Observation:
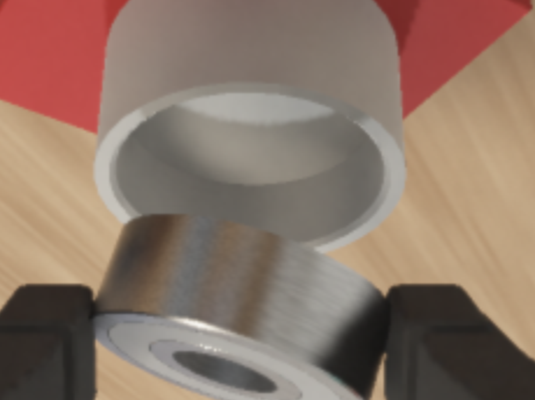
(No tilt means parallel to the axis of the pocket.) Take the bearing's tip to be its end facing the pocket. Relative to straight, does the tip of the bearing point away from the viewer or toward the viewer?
toward
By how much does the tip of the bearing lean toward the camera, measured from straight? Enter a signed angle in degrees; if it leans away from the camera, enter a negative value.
12°
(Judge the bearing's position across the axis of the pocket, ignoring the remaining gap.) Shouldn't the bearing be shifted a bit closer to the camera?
No
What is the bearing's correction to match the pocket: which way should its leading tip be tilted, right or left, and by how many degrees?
Left, 16 degrees
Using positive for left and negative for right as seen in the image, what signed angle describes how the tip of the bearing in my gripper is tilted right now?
-16°
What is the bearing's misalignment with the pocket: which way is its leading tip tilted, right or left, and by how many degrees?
Right, 16 degrees
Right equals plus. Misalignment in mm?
1 mm
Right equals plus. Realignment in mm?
-1 mm
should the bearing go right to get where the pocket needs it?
no
